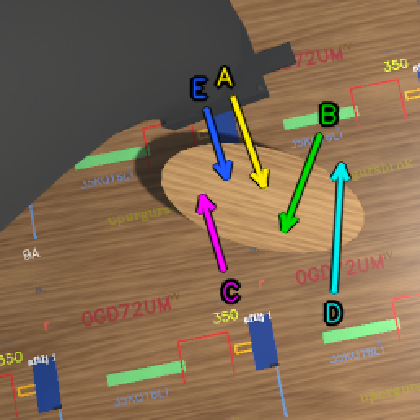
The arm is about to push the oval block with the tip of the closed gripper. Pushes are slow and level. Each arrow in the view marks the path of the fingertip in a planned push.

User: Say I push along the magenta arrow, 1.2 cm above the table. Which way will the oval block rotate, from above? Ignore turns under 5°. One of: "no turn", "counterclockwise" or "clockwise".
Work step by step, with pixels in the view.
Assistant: The push goes from (223, 269) to (202, 197).
In the view, it goes mostly up.
The center of mass is at (265, 196).
The push's line passes left of the center of mass.
Pushing up, left of the center of mass, turns it clockwise.
Answer: clockwise
